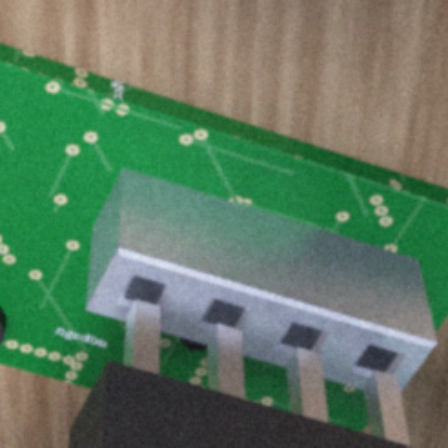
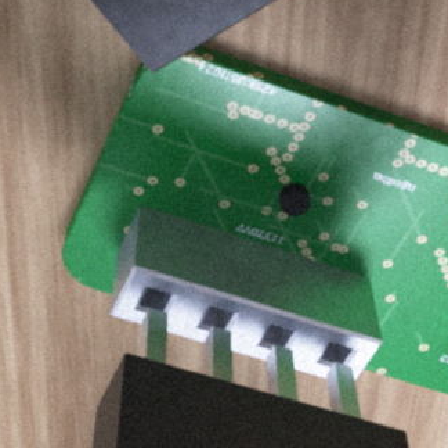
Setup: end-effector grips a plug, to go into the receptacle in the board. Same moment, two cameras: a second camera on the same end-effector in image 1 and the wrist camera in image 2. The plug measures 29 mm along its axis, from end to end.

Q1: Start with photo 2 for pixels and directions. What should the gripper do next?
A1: It's lined up and straight, so slide it straight in.
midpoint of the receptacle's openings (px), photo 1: x=263, y=329
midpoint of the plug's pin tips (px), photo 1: x=264, y=347
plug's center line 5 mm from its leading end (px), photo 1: x=267, y=392
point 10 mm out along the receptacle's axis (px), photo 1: x=270, y=421
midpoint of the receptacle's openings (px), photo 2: x=247, y=330
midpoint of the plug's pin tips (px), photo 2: x=249, y=344
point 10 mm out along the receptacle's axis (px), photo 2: x=251, y=399
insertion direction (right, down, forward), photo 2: [0.00, -0.48, 0.88]
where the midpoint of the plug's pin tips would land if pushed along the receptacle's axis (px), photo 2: x=248, y=330
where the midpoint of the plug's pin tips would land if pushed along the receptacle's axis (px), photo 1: x=262, y=329
